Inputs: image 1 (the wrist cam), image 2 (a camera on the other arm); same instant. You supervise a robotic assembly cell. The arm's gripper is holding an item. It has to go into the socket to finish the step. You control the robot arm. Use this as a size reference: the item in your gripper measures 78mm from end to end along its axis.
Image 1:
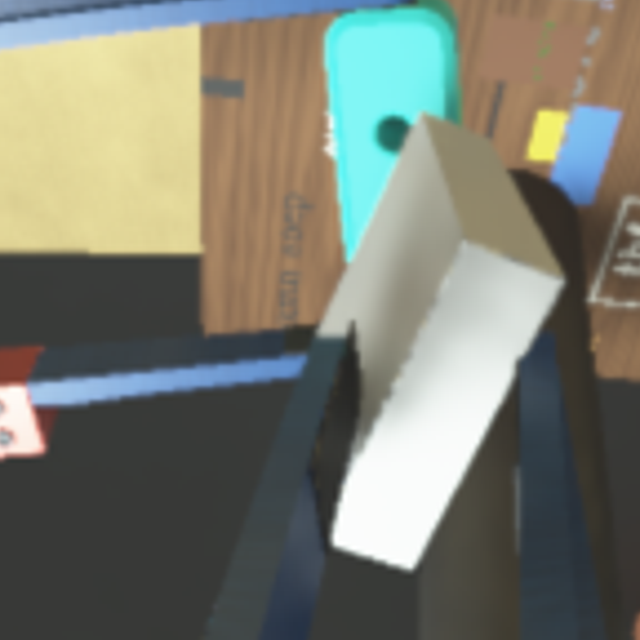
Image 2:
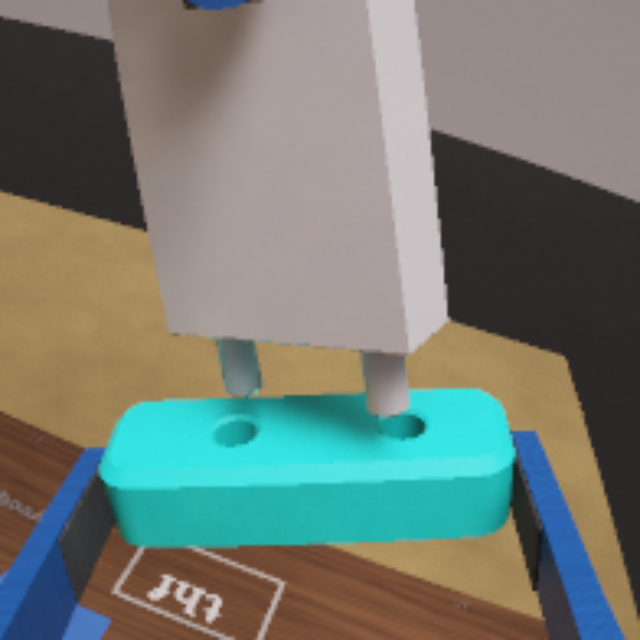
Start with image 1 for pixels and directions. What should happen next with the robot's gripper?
Swing the item's rear end 7.9° left and 7.3° away from the camera, pivoting on its leading end. Twist it 28.8° counterclockwise, as seen from its rear end. Then push it straight in.
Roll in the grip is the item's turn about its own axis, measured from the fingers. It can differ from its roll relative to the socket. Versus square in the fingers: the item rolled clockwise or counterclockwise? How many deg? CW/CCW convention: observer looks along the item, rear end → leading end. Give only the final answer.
Clockwise, 28.4°
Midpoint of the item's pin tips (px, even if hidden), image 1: (396, 214)
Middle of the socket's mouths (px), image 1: (400, 204)
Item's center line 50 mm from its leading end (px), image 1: (417, 324)
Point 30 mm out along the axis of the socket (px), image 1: (382, 274)
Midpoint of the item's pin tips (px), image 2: (312, 399)
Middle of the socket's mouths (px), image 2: (317, 427)
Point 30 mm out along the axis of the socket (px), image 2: (302, 267)
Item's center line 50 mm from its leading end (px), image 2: (264, 94)
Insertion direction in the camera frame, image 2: [0.04, 0.84, 0.55]
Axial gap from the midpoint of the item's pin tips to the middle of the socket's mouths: 6 mm
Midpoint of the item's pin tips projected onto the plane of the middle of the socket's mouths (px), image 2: (315, 427)
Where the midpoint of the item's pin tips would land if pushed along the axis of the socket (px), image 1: (399, 202)
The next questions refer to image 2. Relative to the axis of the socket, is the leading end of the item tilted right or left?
Right
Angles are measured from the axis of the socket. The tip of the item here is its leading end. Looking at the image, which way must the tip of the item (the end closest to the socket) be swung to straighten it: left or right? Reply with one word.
left
